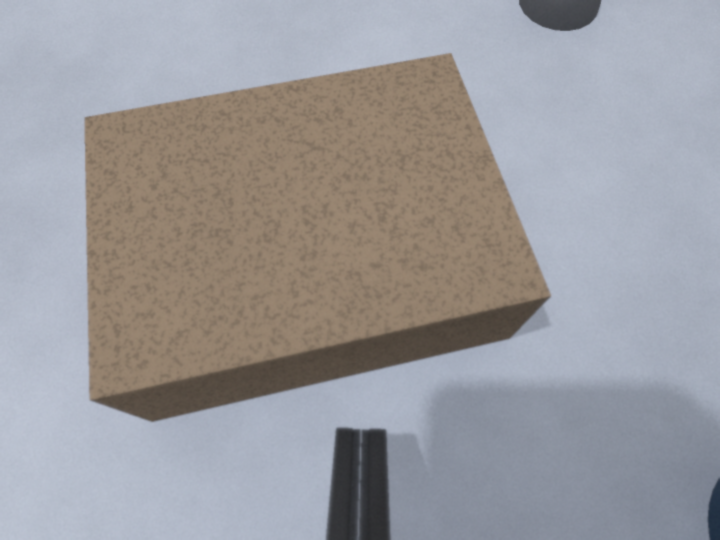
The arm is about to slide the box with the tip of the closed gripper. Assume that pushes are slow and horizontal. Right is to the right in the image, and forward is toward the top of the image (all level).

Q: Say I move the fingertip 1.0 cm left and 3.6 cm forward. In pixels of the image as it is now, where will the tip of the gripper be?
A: (321, 295)

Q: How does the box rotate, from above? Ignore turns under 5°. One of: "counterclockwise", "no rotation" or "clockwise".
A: no rotation

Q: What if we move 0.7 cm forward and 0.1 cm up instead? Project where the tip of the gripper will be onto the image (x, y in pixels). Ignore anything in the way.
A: (360, 412)

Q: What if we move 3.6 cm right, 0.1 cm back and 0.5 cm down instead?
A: (514, 451)

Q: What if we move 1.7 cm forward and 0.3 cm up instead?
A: (360, 368)

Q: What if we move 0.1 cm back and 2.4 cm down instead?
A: (360, 455)

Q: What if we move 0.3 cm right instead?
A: (374, 444)
